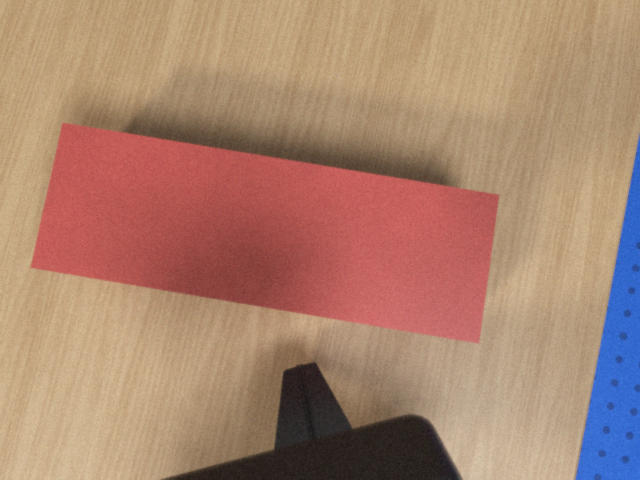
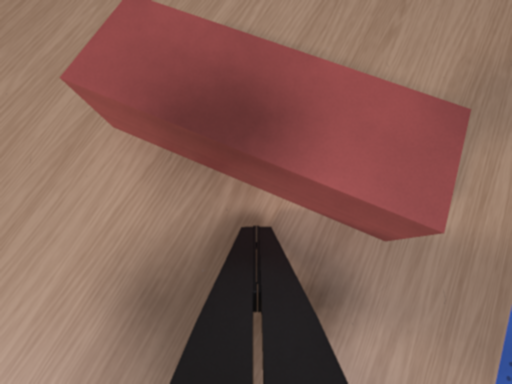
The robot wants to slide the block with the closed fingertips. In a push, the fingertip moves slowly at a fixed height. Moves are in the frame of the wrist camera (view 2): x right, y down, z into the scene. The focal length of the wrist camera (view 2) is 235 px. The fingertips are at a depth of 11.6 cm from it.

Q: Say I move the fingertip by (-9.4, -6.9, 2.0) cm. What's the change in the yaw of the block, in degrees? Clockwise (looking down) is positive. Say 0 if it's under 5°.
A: 0

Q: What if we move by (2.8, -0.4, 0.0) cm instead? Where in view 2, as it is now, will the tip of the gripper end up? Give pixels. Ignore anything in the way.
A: (312, 225)

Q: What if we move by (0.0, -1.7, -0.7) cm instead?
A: (256, 200)

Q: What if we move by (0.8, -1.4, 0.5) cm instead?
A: (271, 204)
